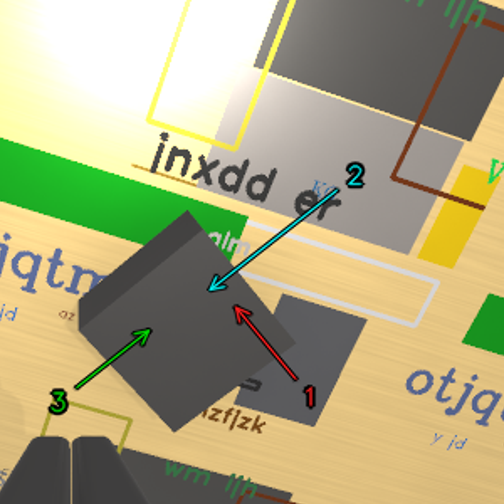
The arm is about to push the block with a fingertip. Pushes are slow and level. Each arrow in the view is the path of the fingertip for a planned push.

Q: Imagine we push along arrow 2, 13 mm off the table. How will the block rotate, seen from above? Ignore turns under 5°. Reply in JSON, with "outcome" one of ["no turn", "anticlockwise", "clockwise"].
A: {"outcome": "no turn"}

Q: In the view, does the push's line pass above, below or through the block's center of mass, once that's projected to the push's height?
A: Through it

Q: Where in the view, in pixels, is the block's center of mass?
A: [180, 320]

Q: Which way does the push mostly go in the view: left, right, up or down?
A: left

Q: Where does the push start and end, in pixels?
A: From [337, 190] to [210, 289]
